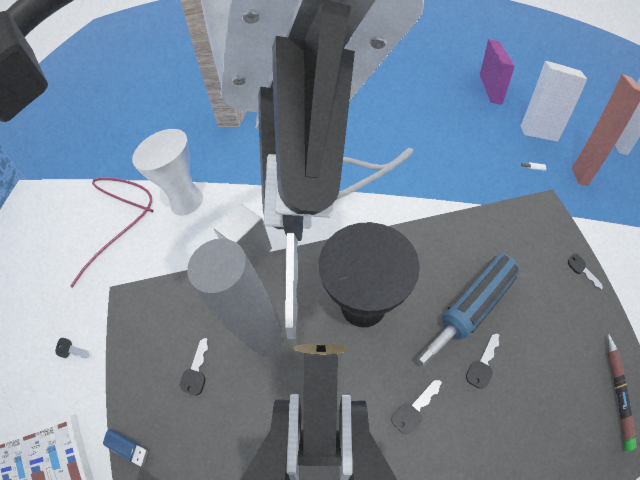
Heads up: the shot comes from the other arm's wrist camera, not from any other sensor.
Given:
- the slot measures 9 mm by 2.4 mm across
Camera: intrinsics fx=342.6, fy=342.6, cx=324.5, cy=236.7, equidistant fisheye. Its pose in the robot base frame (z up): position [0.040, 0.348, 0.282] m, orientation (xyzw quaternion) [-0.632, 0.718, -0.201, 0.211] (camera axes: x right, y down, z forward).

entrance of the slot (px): (321, 348)
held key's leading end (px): (291, 338)
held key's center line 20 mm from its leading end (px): (292, 261)
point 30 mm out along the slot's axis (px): (322, 233)
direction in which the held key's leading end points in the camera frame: [0.00, 0.97, -0.23]
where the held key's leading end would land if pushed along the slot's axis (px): (291, 348)

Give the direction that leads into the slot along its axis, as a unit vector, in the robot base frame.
[-0.89, 0.14, -0.44]

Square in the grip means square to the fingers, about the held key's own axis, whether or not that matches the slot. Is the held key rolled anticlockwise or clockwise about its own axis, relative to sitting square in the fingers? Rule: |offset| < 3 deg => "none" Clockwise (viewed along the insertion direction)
clockwise

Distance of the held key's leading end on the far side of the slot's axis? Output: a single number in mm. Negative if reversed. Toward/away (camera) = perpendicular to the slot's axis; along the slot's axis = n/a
-0.4

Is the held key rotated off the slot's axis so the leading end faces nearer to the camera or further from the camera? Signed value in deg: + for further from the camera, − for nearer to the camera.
-6

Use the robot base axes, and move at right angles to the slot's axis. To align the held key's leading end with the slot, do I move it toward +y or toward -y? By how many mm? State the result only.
7.5 mm -y

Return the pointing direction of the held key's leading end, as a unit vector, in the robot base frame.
[-0.93, 0.12, -0.35]
